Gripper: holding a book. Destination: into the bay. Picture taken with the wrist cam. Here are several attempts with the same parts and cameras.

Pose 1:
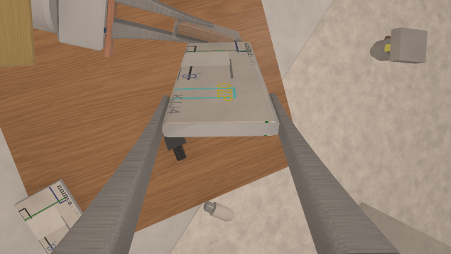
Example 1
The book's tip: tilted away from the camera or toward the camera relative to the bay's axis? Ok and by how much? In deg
Away, 1°
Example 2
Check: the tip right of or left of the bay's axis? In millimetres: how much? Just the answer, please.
Right, 10.4 mm
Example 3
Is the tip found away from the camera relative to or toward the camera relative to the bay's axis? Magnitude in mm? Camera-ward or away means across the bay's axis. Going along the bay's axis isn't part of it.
Away, 4.7 mm
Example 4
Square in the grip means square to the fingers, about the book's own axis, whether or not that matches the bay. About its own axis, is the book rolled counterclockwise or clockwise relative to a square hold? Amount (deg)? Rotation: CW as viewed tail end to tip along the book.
0°
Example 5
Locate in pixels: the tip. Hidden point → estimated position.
(218, 47)
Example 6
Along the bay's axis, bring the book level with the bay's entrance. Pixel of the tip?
(217, 43)
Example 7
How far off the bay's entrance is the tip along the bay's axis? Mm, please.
Can't tell exactly at this size: probably 0 to 19 mm. A closer look would settle it.

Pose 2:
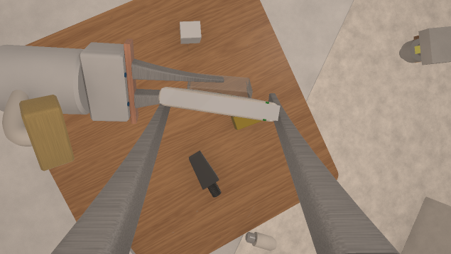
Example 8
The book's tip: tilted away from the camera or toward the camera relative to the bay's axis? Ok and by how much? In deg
Away, 29°
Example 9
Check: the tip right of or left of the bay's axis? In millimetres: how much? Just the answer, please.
Right, 0.3 mm
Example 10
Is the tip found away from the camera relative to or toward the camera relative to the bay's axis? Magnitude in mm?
Toward, 3.0 mm
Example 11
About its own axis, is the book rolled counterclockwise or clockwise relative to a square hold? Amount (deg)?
Clockwise, 10°
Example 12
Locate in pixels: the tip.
(219, 98)
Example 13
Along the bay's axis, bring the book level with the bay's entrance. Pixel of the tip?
(219, 93)
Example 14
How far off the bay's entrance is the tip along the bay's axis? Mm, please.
9.5 mm
